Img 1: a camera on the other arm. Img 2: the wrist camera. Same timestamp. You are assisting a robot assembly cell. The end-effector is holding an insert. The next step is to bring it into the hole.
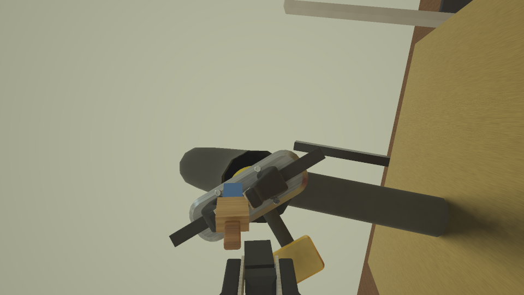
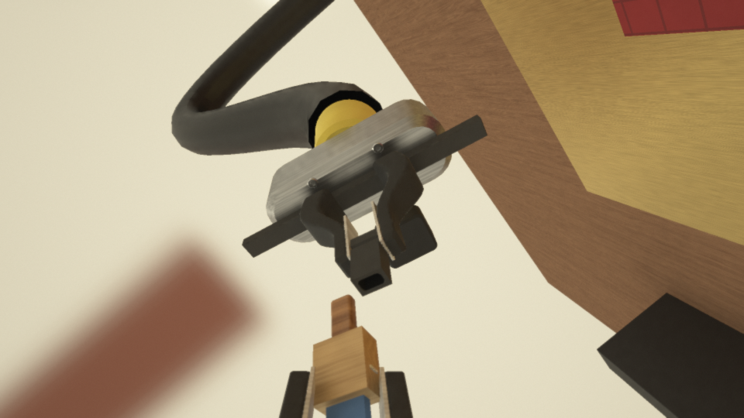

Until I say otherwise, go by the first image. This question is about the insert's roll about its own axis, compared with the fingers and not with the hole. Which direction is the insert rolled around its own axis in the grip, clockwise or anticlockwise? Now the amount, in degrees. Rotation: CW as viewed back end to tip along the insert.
Anticlockwise, 31°
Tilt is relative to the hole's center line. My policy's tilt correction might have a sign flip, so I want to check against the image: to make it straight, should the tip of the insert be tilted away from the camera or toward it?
The tip should be tilted toward the camera.
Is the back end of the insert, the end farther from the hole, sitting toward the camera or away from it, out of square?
Toward the camera
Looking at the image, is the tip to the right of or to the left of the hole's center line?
Left
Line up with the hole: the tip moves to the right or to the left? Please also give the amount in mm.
Right, 10.7 mm
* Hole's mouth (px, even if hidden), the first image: (257, 248)
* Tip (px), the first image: (232, 245)
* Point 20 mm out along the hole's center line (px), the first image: (255, 224)
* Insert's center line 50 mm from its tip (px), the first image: (233, 188)
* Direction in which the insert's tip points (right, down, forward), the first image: [0.09, 0.36, -0.93]
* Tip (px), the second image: (342, 301)
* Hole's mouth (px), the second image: (371, 282)
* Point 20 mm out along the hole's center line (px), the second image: (375, 331)
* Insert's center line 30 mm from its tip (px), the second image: (347, 393)
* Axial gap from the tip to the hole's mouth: 2.6 mm
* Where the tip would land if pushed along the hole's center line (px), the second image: (343, 295)
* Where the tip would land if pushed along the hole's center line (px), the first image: (232, 249)
